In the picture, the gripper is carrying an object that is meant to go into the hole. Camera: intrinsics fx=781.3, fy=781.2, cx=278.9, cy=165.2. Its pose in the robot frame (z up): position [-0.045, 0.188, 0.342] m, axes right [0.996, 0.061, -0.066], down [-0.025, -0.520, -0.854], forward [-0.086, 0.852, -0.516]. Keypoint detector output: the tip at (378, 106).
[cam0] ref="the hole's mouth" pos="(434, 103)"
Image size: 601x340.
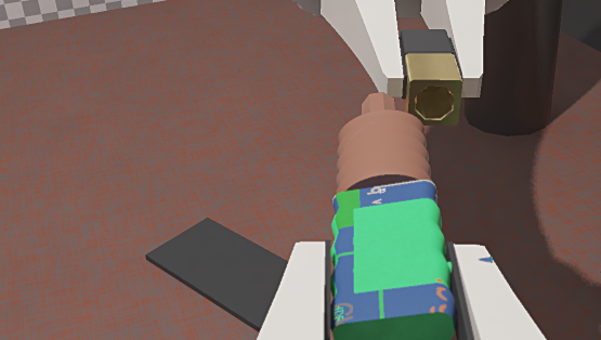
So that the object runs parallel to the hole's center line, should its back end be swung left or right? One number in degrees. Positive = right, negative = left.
1
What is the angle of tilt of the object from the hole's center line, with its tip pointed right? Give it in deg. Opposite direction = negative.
1
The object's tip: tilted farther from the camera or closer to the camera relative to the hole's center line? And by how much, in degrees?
1° farther
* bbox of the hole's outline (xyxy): [415, 86, 453, 119]
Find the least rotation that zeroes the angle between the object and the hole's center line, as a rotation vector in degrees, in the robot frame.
[1, 0, 1]
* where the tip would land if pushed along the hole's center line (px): (377, 92)
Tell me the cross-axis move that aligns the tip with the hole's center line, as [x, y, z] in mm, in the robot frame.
[14.6, 0.1, -3.6]
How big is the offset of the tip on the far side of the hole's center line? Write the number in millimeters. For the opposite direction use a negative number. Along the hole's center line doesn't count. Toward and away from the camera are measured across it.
-5.9
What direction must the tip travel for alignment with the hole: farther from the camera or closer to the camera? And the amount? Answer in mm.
5.9 mm farther
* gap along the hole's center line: 7.8 mm
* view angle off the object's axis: 27°
